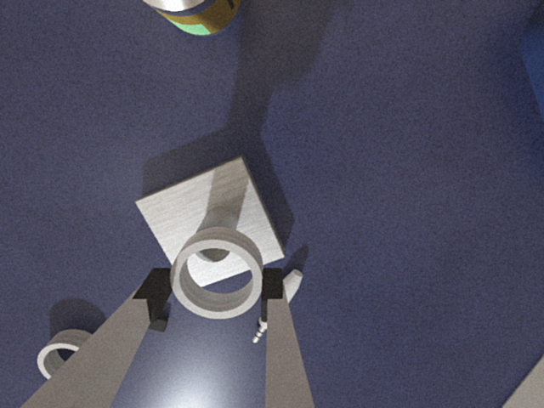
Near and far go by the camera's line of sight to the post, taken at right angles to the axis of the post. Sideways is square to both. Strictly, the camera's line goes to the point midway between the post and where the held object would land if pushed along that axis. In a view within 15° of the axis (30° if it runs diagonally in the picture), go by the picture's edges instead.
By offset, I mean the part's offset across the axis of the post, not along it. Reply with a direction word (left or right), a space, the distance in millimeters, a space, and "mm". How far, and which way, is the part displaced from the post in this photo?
right 6 mm
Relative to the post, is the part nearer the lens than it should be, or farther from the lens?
Farther
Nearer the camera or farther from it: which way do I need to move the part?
Nearer the camera.
